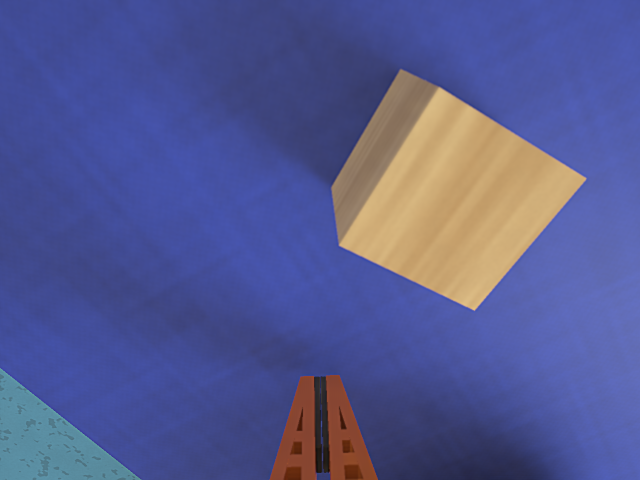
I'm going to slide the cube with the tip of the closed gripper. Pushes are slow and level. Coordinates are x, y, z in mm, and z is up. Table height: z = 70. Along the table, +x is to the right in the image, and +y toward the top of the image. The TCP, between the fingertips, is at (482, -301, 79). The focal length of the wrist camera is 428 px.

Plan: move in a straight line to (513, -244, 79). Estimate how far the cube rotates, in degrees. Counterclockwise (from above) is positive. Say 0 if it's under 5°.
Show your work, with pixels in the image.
The push goes from (320, 388) to (445, 214).
In the image, it goes mostly up.
The center of mass is at (435, 183). Projected to the push's height, it's at (427, 173).
The push's line passes right of the center of mass.
Pushing up, right of the center of mass, turns it counterclockwise.
Answer: 33

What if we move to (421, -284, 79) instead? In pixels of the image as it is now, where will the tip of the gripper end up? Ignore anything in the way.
(104, 346)

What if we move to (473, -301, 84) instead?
(287, 402)
